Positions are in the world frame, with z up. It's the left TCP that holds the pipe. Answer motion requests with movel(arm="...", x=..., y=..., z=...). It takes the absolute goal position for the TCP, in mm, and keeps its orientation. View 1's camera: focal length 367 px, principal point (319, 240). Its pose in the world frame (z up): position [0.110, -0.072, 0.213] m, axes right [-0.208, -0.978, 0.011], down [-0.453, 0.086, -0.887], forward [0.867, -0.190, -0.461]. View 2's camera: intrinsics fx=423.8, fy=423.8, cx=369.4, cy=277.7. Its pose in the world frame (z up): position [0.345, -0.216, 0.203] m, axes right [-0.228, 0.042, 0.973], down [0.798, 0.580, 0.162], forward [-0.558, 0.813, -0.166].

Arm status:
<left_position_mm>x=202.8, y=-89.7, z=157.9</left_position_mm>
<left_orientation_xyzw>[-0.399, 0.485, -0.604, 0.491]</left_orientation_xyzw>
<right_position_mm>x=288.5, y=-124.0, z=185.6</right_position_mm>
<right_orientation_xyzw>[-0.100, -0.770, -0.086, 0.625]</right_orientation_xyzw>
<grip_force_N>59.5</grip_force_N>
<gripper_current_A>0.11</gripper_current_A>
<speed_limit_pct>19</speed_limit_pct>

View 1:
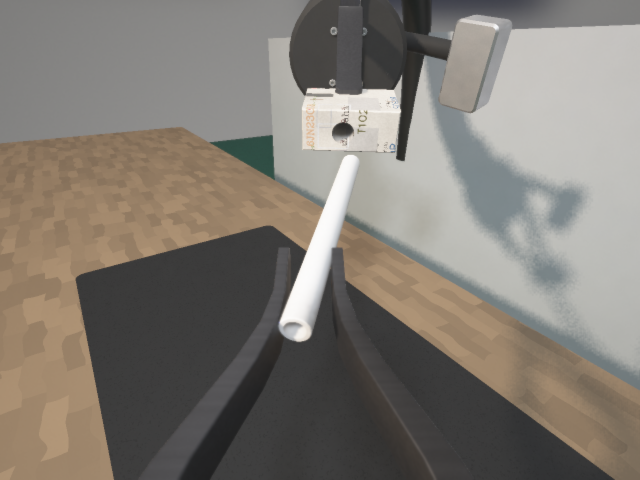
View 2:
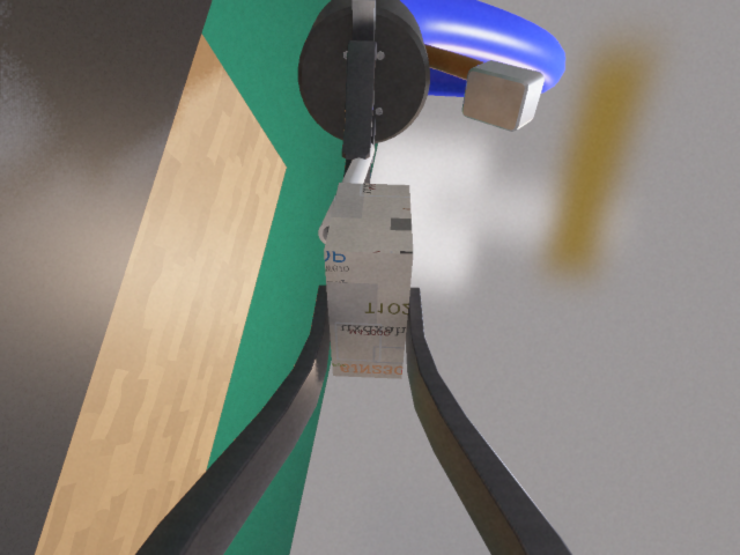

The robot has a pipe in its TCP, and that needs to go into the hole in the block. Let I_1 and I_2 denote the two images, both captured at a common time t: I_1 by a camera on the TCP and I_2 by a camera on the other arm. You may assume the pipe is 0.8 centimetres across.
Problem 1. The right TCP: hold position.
movel(arm="right", x=288.5, y=-124.0, z=185.6)

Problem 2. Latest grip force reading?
59.5 N
